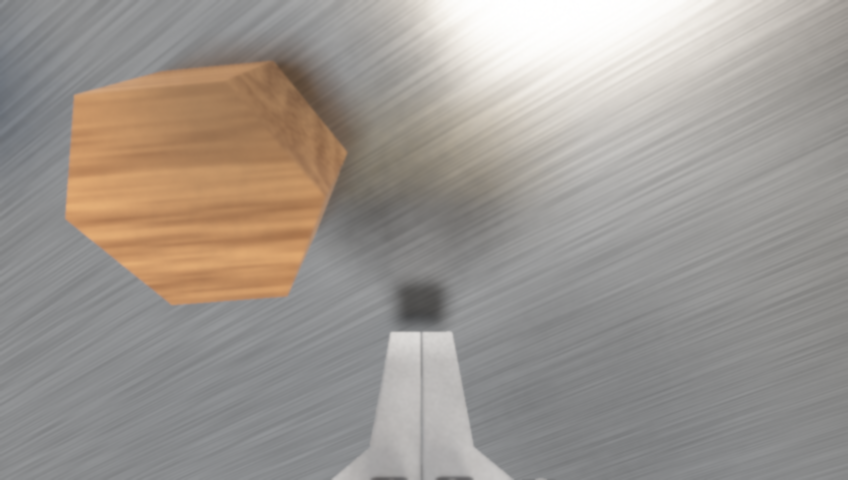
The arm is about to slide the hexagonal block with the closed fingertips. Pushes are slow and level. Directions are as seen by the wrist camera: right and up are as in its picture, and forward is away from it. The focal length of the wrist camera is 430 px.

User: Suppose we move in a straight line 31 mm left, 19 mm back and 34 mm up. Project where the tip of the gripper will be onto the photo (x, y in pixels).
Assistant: [279, 227]

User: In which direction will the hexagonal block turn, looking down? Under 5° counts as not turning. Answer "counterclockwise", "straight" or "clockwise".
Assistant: straight

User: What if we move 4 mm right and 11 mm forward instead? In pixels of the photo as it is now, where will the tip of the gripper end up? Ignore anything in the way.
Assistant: [435, 346]

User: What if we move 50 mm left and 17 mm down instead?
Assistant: [232, 418]
